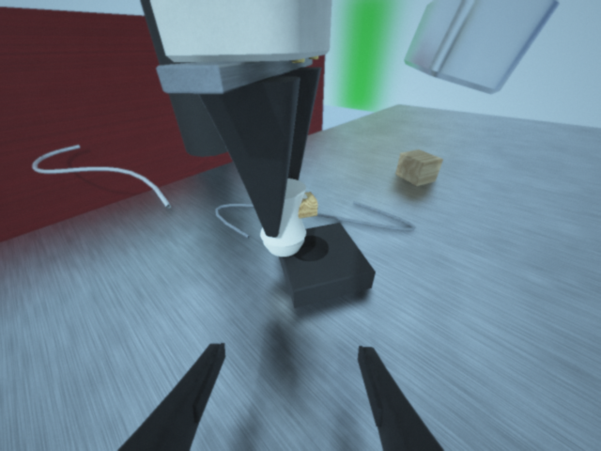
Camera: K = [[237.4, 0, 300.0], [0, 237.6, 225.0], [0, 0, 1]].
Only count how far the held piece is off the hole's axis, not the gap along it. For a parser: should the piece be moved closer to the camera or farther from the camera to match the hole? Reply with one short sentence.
It should be moved farther from the camera.
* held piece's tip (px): [284, 246]
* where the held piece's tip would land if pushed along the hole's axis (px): [284, 251]
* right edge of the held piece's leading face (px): [299, 245]
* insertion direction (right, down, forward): [0.02, 0.80, 0.60]
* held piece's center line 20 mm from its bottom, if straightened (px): [282, 223]
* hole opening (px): [309, 247]
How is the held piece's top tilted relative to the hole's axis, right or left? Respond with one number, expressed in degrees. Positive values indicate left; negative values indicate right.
-0.4
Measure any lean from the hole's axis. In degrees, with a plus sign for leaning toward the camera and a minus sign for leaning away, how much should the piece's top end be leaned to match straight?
+3.6°
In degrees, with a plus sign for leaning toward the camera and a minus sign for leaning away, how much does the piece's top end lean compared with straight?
-3.6°
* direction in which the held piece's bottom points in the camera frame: [0.01, 0.84, 0.55]
